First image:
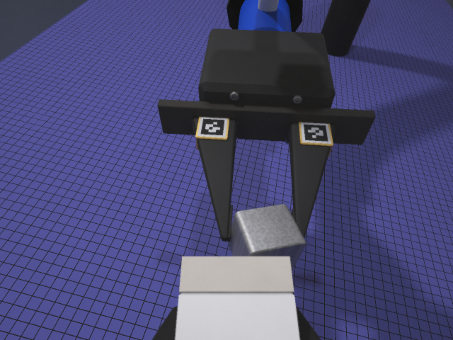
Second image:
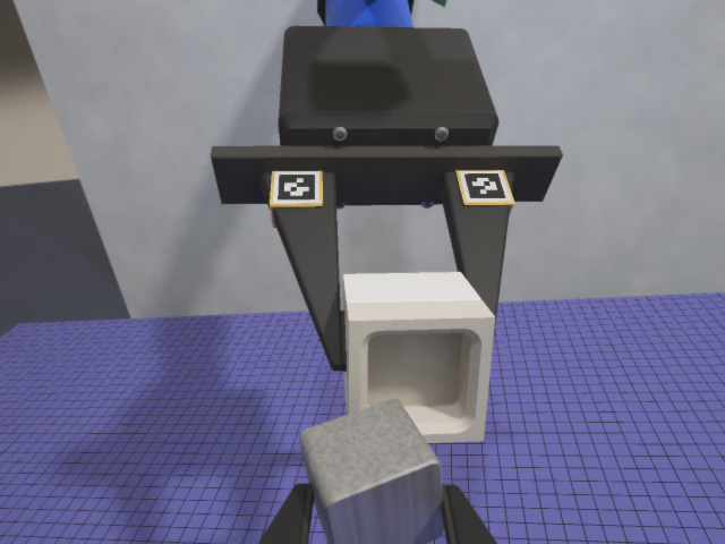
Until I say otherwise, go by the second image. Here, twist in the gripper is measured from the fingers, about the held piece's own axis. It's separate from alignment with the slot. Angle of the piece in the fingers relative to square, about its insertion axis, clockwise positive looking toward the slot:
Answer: -7°
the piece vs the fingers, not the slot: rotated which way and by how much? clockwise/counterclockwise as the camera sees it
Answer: counterclockwise, 7°
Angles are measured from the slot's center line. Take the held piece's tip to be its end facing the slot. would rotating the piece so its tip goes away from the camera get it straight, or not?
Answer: yes
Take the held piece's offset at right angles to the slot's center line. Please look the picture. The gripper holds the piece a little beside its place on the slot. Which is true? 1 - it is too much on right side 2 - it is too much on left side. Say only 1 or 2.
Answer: 2
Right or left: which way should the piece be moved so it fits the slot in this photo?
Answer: right
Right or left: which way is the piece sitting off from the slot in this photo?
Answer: left
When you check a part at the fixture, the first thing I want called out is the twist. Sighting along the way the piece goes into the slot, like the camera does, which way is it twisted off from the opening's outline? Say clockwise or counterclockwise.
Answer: counterclockwise
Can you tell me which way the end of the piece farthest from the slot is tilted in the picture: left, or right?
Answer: Right
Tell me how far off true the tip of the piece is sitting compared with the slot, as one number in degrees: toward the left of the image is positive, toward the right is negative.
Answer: 15°
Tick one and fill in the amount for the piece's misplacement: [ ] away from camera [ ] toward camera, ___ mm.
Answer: Away from camera, 8.8 mm
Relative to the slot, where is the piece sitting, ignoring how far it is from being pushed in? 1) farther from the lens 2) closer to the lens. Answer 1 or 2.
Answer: 1
